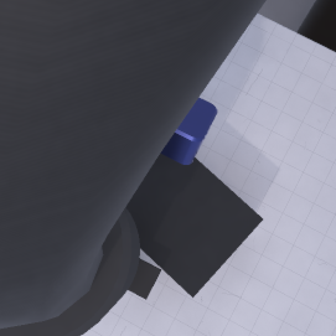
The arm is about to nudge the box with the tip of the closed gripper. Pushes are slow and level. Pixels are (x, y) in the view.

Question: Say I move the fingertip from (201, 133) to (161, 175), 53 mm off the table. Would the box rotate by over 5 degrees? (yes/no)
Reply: yes
